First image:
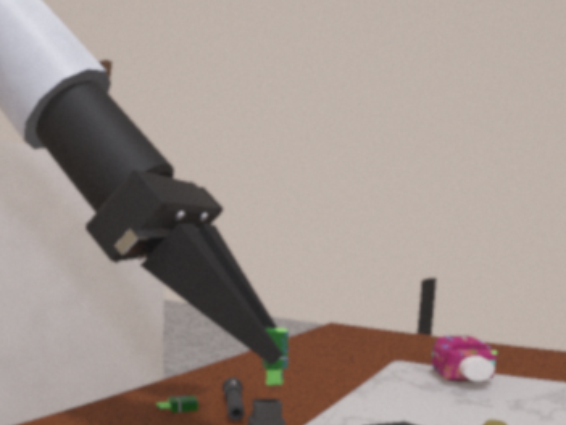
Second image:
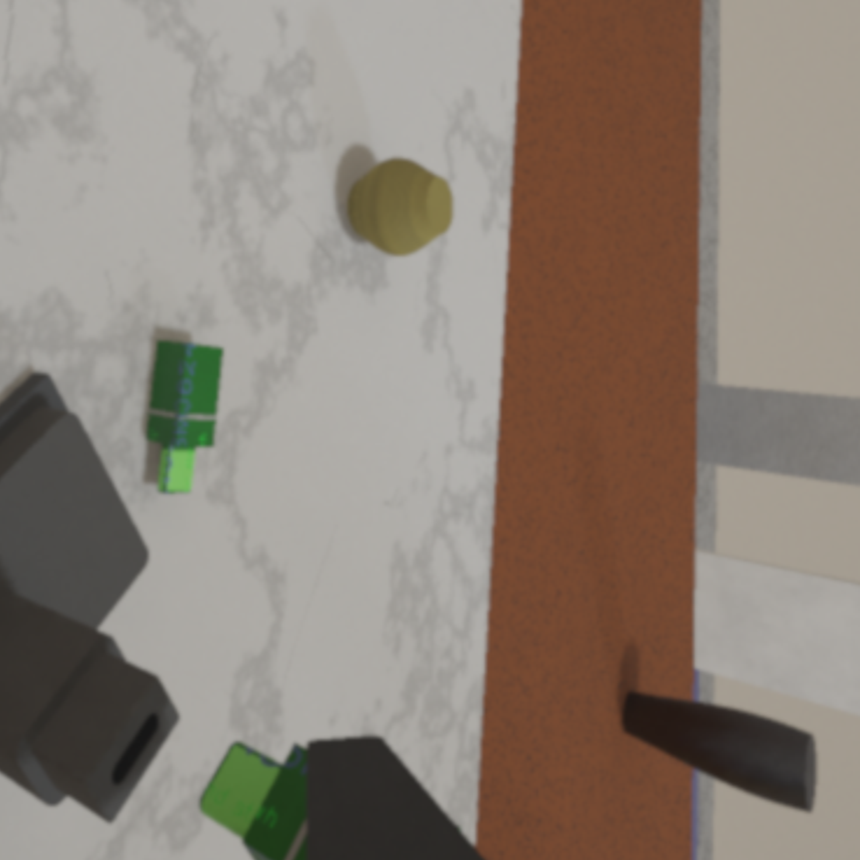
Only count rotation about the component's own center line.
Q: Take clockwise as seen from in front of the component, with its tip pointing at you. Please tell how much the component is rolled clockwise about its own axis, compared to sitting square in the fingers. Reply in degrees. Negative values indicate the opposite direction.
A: 29
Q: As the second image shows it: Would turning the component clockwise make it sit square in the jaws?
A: yes
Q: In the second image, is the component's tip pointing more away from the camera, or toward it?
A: away
